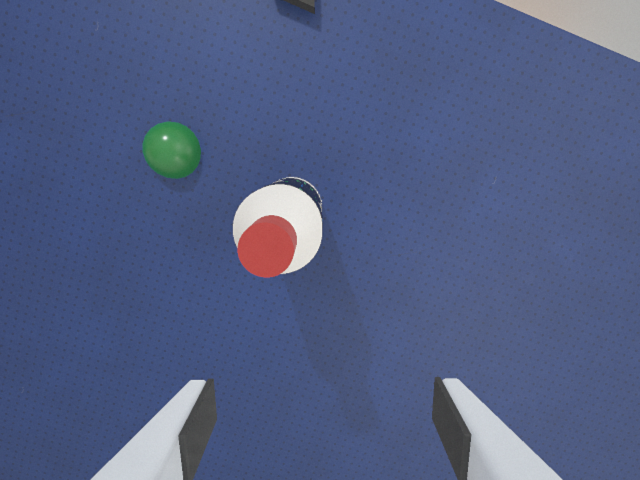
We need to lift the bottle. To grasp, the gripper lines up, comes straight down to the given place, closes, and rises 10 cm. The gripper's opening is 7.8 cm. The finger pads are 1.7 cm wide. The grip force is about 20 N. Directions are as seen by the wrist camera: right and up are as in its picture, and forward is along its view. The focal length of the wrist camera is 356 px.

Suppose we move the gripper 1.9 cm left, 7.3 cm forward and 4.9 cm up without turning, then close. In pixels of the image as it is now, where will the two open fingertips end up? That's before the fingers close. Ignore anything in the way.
[219, 255] and [357, 254]

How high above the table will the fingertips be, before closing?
13.6 cm

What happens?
It's held firmly, and lifts cleanly.
